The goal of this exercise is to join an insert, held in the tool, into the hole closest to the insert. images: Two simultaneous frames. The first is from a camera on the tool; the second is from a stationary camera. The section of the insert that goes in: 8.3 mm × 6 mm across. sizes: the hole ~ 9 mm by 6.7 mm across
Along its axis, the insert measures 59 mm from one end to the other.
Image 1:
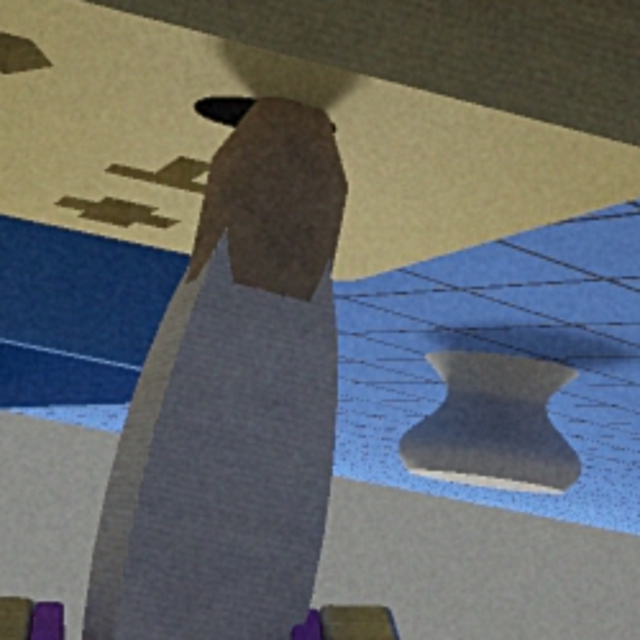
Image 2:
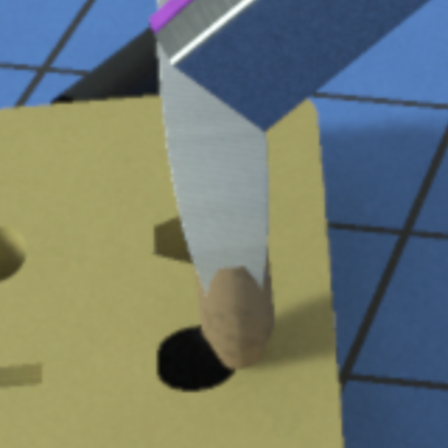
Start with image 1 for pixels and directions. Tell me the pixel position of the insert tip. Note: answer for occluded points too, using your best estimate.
x=292, y=109
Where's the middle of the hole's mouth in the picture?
x=264, y=118
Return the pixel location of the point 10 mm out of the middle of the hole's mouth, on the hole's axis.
x=240, y=278
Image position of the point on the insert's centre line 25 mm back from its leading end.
x=209, y=527
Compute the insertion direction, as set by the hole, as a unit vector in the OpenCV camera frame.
[0.15, -0.99, 0.07]
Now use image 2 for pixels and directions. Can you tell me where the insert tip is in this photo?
x=242, y=353
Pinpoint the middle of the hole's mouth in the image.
x=197, y=358
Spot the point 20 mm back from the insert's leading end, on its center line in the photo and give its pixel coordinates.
x=220, y=152
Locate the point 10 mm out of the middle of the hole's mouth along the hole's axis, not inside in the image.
x=185, y=263
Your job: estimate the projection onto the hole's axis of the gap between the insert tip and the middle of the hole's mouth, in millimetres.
0.3 mm
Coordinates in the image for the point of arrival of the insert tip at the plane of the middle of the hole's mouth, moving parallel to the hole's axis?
x=242, y=356
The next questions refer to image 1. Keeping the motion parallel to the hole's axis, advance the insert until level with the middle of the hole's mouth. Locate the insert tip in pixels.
x=293, y=105
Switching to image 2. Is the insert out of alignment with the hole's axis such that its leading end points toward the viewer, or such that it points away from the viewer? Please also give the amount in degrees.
toward, 3°
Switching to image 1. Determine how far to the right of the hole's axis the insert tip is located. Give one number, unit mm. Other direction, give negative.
1.6
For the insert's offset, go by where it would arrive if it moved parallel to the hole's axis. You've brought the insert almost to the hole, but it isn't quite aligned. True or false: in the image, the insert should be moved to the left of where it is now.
True
